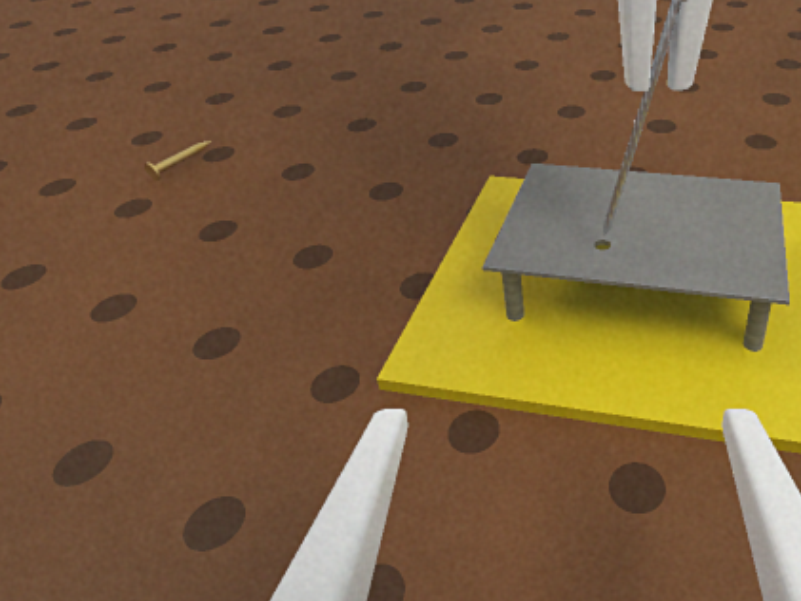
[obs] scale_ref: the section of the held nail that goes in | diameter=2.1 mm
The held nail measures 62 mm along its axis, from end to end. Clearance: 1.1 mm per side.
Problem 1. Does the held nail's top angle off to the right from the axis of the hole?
yes

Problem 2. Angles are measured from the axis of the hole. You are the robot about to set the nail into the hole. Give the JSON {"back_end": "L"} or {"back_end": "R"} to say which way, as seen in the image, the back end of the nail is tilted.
{"back_end": "R"}

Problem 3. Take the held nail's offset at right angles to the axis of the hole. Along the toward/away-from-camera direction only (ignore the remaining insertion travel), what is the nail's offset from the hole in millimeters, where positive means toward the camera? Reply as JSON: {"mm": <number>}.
{"mm": 2}

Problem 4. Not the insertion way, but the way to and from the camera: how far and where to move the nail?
2 mm farther from the camera

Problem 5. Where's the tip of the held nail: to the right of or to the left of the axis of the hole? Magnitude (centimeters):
0.0 cm

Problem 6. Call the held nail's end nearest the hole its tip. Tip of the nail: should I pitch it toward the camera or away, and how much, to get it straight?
Away, 2°

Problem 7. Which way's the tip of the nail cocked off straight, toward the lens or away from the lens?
Toward
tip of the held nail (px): [604, 236]
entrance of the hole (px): [602, 244]
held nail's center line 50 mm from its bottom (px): [662, 48]
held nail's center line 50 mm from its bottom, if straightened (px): [604, 45]
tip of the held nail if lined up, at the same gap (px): [602, 230]
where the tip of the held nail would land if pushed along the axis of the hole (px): [604, 250]
